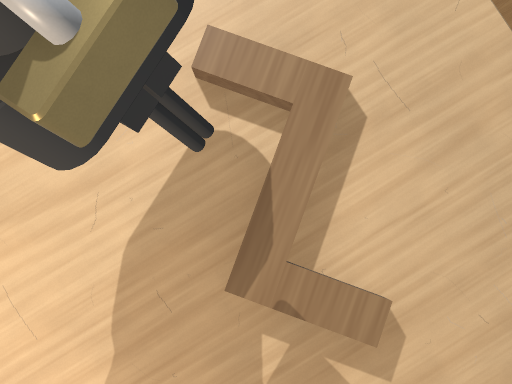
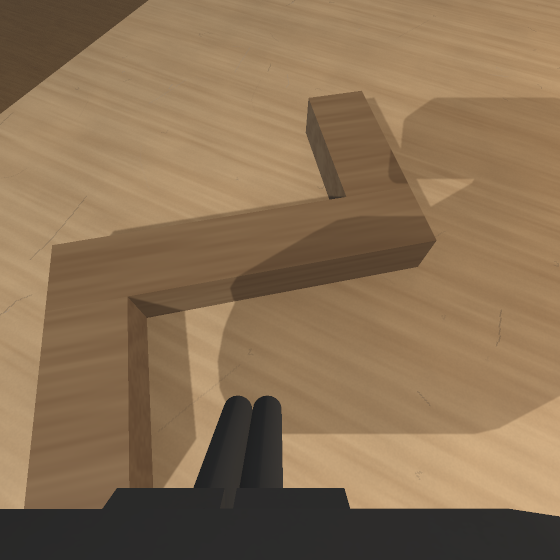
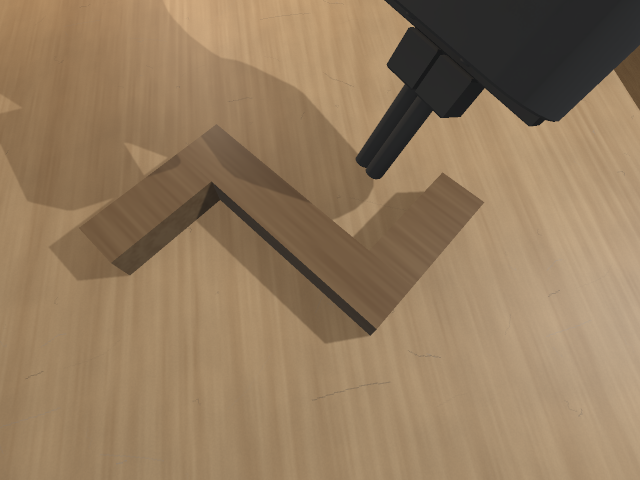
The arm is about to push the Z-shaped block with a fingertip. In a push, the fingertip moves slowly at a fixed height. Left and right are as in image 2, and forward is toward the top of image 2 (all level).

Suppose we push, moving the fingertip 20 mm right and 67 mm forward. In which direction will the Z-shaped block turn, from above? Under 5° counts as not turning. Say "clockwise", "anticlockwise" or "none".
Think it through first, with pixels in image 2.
The push goes from (252, 413) to (305, 245).
In image 2, it goes mostly up.
The center of mass is at (247, 256).
The push's line passes right of the center of mass.
Pushing up, right of the center of mass, turns it counterclockwise.
Answer: anticlockwise

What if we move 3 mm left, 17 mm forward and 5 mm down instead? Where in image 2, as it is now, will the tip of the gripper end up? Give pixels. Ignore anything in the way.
(248, 365)

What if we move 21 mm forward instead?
(254, 353)
